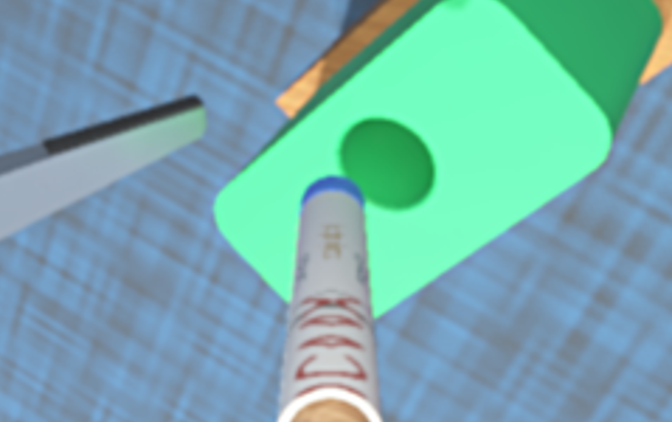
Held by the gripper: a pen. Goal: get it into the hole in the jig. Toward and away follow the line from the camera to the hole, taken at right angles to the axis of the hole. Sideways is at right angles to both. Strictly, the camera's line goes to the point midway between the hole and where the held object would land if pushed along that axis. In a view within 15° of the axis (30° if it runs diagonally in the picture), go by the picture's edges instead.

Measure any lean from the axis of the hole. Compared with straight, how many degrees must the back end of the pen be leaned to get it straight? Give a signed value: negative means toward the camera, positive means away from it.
+27°
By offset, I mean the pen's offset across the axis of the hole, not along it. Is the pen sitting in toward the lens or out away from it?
in
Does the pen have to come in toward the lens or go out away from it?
out
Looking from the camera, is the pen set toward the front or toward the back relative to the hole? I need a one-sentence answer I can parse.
It is set toward the front.
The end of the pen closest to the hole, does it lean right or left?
It leans left.
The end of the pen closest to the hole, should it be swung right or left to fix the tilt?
It should be swung right.
